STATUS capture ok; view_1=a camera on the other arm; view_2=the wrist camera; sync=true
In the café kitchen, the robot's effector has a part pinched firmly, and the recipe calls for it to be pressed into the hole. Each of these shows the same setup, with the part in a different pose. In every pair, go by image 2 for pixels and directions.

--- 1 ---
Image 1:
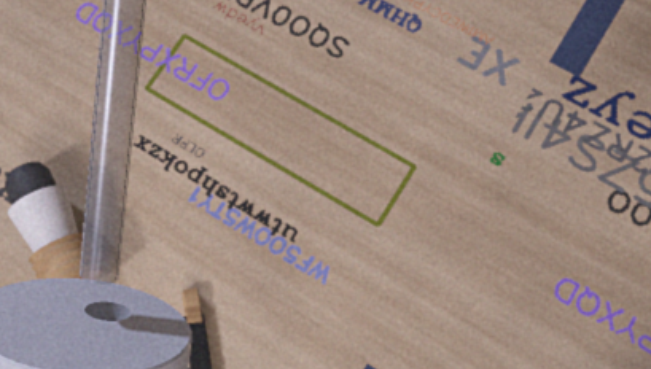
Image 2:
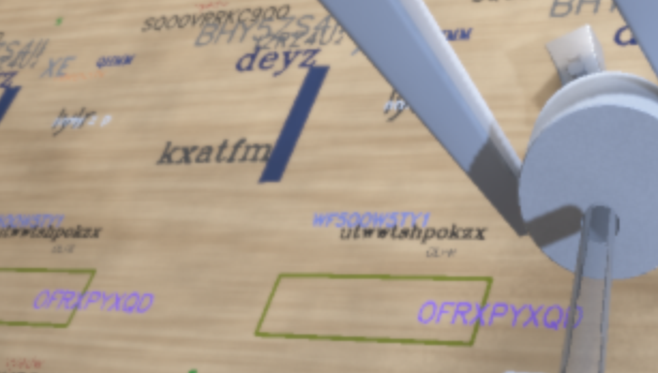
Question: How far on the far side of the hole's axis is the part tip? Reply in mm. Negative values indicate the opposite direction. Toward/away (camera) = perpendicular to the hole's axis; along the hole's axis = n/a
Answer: -3.7
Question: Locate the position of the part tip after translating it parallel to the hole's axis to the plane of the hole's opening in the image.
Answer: [601, 206]
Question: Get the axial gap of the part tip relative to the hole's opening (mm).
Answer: 7.5 mm

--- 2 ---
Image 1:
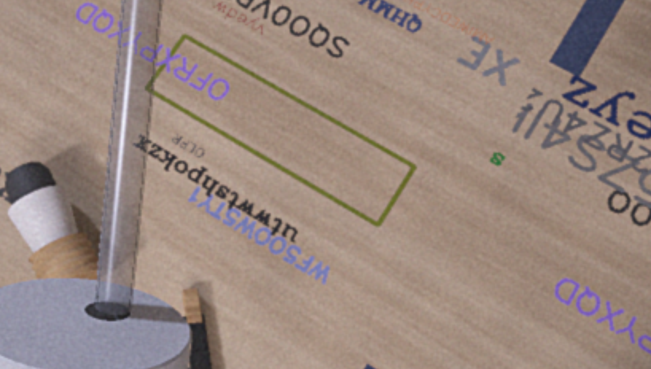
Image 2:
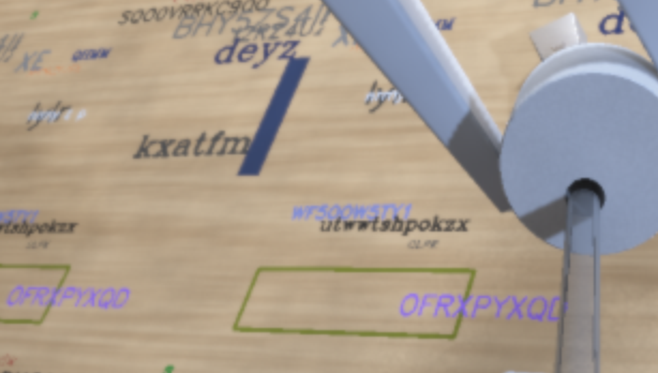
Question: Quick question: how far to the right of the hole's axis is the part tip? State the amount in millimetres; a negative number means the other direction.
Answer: -0.2
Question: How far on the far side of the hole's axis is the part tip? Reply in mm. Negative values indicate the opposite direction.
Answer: +1.4
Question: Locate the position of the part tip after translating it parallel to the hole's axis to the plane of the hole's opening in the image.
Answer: [583, 204]
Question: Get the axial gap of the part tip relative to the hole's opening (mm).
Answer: 0.3 mm

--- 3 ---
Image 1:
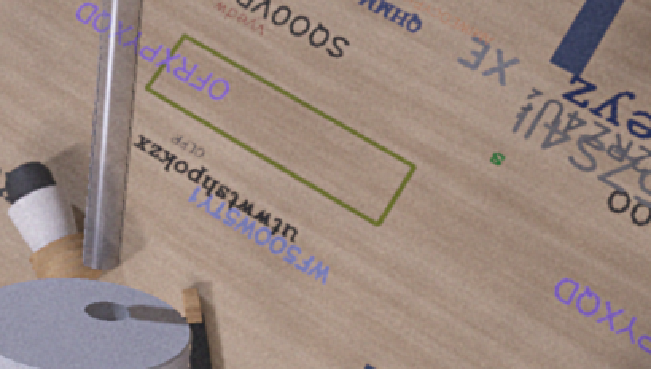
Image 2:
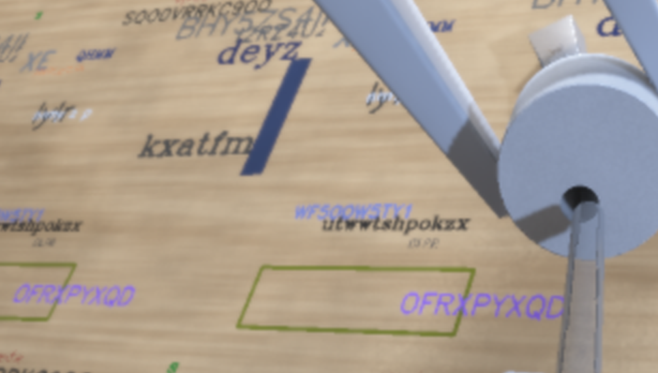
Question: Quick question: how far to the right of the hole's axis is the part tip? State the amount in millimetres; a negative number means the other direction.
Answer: +2.0
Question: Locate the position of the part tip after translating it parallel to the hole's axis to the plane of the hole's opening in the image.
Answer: [589, 204]
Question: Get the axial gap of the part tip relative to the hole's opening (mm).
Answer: 8.3 mm
